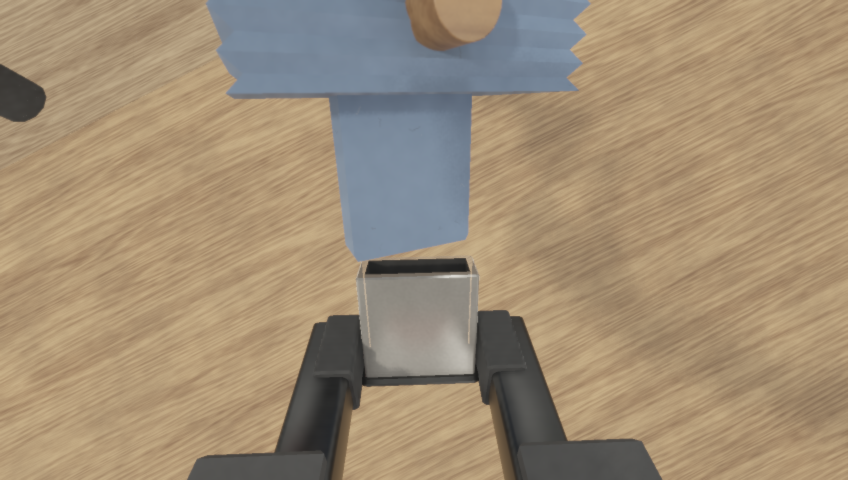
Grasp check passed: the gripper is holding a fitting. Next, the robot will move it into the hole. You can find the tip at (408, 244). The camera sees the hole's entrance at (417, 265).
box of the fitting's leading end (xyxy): [349, 230, 465, 262]
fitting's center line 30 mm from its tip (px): (401, 74)
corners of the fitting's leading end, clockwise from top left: (349, 249), (449, 230), (465, 239), (358, 262)
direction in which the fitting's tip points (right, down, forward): [0.02, 0.93, 0.37]
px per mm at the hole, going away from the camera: 1.9
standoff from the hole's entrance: 10 mm
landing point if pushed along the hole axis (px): (410, 290)

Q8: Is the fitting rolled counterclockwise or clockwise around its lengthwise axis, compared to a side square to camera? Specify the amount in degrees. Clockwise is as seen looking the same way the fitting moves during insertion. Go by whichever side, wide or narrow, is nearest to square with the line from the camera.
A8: counterclockwise, 22 degrees

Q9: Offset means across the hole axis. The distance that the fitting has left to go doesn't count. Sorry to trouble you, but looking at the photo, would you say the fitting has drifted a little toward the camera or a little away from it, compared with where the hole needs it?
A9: toward

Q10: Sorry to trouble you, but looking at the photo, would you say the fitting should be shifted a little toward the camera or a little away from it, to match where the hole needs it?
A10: away

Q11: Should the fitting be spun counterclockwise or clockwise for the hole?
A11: Clockwise

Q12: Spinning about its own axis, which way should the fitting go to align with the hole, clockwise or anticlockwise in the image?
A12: It should go clockwise.
